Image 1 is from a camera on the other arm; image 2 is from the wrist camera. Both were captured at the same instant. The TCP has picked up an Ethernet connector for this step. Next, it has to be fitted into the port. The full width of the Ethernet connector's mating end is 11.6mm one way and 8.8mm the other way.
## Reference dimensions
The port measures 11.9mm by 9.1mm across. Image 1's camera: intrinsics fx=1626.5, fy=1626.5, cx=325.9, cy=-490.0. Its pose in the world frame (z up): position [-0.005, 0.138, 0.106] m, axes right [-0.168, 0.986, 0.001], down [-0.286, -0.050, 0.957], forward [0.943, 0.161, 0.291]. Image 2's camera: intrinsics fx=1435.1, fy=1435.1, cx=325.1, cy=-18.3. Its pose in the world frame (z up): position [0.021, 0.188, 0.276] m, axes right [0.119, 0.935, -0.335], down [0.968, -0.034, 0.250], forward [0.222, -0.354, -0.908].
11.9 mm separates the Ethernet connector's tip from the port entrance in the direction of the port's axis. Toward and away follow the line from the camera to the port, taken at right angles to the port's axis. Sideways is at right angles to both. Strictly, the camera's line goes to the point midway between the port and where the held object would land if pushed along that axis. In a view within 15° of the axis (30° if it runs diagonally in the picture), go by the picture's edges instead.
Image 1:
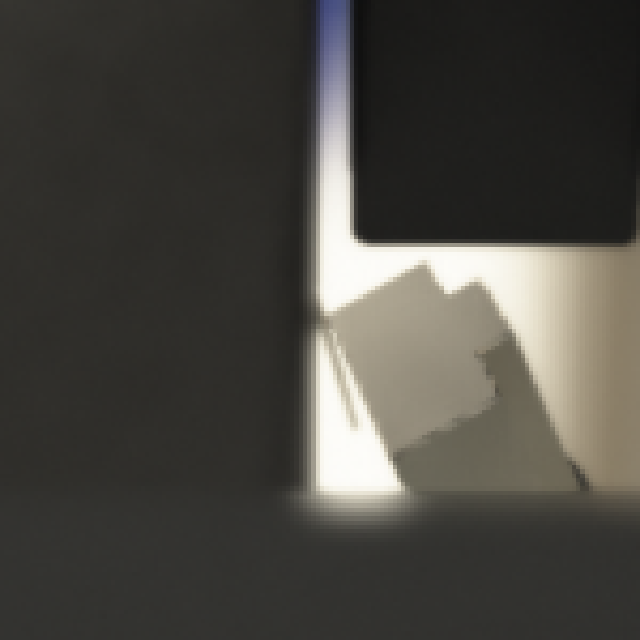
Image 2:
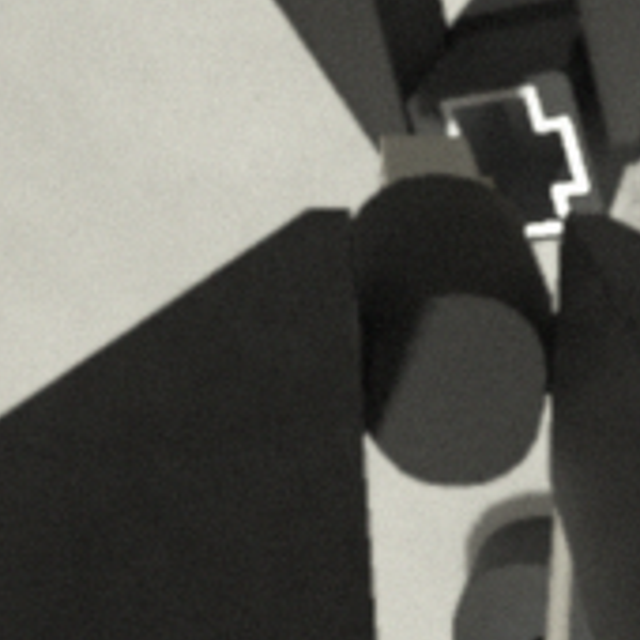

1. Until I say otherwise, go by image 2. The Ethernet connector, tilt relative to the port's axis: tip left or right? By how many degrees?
14° left
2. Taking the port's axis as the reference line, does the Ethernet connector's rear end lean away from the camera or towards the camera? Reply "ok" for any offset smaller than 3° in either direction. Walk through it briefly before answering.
Tip at (420, 205)
30 mm back along its center line: (453, 375)
If it were straight, that would be at (287, 417)
The difference has a component of 104.1 px towards the camera
At about 13.77 px/mm, that's 104.1 / 13.77 = 7.6 mm
Its rear end leans asin(7.6 / 30) = 15° that way, so its tip points away from the camera
Answer: Towards
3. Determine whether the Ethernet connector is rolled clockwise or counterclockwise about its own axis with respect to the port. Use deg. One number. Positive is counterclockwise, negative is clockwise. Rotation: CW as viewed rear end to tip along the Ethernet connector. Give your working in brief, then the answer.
Across its tip, its midline runs from (364, 204) to (476, 206)
Matched to the port, that would run from (366, 220) to (474, 190)
So it's rolled about 18° clockwise
Answer: -18
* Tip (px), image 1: (408, 351)
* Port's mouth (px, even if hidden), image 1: (482, 142)
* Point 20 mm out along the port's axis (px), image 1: (471, 427)
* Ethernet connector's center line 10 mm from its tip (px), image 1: (467, 483)
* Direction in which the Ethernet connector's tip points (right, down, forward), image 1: [-0.35, -0.89, -0.28]
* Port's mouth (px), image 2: (506, 164)
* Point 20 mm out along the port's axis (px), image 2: (448, 274)
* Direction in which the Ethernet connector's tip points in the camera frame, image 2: [0.00, -0.18, 0.98]
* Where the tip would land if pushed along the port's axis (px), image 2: (457, 146)
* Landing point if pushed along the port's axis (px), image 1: (412, 173)
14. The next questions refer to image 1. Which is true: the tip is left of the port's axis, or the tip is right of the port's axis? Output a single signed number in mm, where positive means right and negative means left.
-3.6
